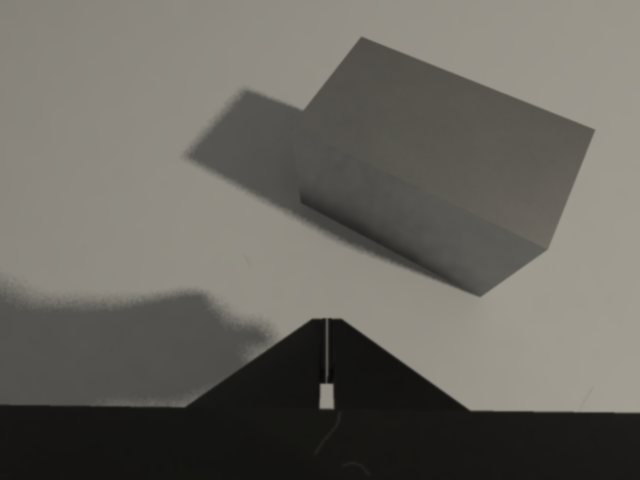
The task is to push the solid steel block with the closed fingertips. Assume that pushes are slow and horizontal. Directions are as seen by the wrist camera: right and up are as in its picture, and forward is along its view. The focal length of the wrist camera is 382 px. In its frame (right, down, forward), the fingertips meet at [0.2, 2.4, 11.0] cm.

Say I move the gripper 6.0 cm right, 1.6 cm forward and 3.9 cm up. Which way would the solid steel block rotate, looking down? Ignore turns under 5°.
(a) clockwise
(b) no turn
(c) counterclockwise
c
